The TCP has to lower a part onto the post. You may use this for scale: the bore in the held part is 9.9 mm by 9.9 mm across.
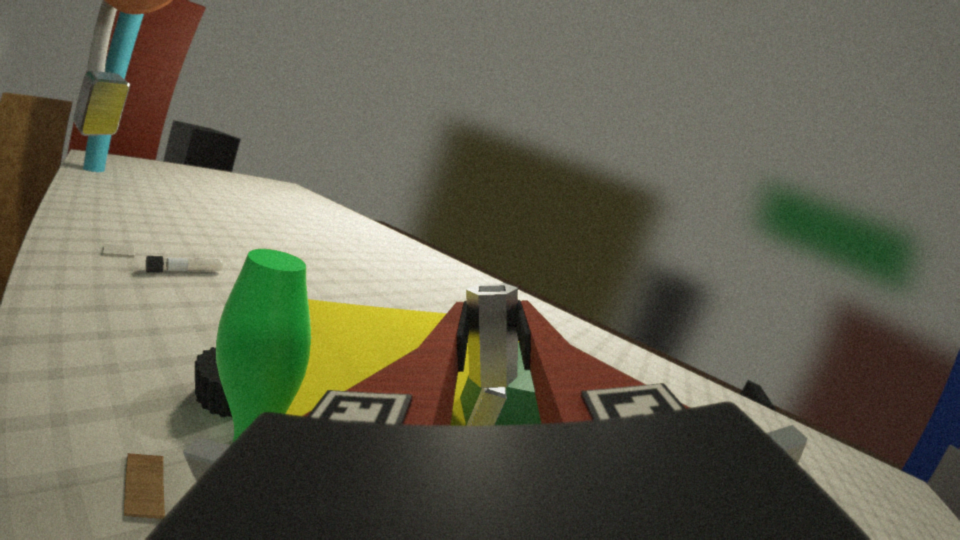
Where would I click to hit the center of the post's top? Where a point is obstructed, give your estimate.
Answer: (496, 387)
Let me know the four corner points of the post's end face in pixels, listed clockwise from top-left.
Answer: (487, 380), (505, 385), (506, 394), (487, 389)
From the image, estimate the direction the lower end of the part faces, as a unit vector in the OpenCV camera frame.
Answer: [0.02, 0.98, 0.19]
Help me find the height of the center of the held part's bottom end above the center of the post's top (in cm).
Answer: 0.51
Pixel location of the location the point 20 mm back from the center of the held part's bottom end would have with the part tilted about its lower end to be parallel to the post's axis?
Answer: (511, 333)
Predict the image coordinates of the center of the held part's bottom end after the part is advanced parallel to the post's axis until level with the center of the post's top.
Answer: (488, 388)
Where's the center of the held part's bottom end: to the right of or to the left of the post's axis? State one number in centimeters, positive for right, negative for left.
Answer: -0.26
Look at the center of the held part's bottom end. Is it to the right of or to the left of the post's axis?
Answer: Left
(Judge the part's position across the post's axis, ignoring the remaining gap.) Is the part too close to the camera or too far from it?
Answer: Too close
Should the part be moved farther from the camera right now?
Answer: Yes
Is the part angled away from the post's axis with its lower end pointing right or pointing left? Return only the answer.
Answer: Right
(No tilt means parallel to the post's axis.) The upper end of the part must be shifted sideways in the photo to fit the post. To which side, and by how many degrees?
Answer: Right, 20.3°
